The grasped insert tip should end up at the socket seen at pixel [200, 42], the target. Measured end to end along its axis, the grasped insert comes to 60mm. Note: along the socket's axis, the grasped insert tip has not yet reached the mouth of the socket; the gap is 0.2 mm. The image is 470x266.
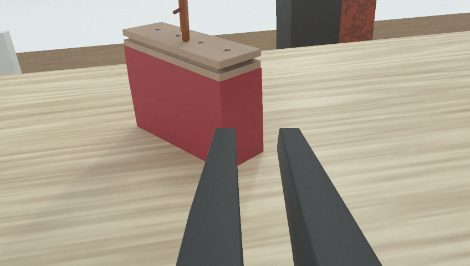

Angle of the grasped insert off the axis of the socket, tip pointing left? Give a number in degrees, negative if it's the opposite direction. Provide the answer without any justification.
0

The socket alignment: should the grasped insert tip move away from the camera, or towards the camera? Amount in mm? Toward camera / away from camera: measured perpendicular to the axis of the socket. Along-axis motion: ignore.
Hard to tell from this view: somewhere between 8.0 mm towards and 2.0 mm away. I'd look again from closer, or from another side.

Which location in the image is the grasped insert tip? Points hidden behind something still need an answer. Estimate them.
(185, 41)

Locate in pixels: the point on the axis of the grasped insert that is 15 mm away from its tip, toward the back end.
(184, 16)

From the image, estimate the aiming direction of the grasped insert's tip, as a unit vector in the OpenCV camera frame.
[0.01, 0.88, 0.48]

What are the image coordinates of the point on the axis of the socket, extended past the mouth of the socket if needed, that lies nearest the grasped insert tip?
(200, 42)

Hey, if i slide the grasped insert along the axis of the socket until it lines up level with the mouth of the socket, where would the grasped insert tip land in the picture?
(185, 41)

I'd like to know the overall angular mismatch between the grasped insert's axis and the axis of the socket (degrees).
0
